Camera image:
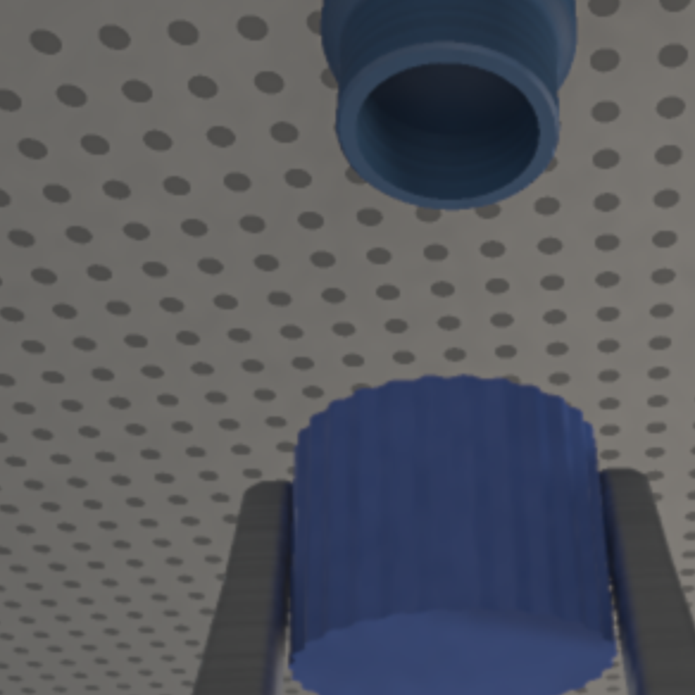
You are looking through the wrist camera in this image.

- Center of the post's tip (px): x=448, y=135
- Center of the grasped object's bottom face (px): x=446, y=452
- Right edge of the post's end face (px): x=555, y=138
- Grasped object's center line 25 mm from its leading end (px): x=453, y=662
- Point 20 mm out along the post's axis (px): x=446, y=252
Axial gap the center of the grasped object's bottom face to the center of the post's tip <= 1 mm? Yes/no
No
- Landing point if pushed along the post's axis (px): x=450, y=159
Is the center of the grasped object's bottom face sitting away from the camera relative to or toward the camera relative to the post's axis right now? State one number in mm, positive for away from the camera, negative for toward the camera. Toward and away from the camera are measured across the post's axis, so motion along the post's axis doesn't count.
4.3
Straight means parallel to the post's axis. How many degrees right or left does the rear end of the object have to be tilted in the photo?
2° left.
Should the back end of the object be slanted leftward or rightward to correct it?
It should be slanted leftward.
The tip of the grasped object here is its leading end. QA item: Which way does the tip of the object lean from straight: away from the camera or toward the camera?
The tip leans 4° toward the camera.
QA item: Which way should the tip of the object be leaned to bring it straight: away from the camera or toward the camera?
The tip should be leaned 4° away from the camera.
